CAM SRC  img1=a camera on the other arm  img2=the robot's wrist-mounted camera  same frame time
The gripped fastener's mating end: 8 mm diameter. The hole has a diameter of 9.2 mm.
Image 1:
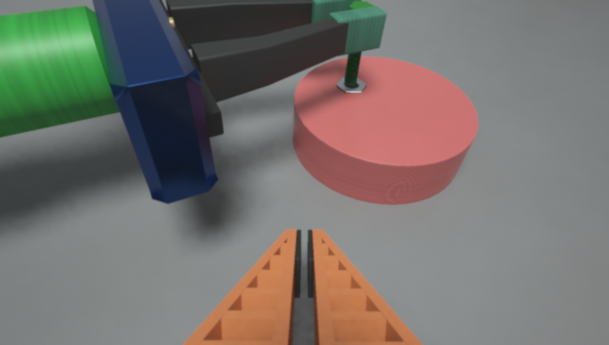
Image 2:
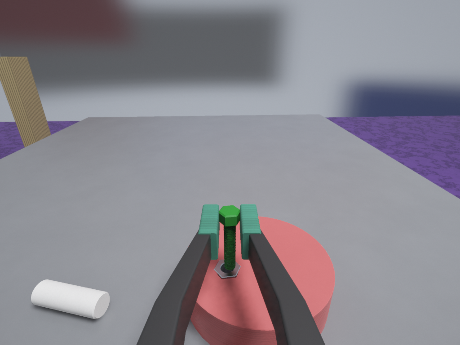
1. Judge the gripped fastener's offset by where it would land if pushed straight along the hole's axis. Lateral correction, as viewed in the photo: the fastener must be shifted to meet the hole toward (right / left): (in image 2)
Left

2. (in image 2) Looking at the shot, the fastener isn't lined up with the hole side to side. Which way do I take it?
Left

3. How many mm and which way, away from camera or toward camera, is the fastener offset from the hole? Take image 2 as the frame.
3 mm toward the camera.
